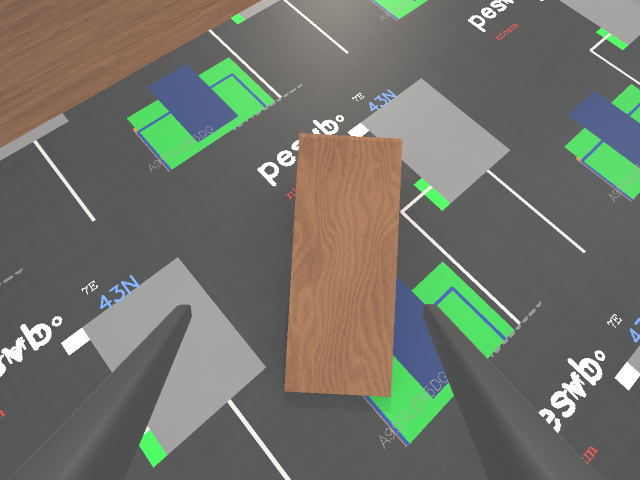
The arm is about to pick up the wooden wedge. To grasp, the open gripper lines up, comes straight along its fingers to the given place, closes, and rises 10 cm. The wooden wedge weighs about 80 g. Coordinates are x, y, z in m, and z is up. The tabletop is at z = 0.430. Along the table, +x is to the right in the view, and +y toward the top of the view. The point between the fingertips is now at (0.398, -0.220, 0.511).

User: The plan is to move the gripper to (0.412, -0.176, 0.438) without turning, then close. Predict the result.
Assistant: It's held firmly, and lifts cleanly.
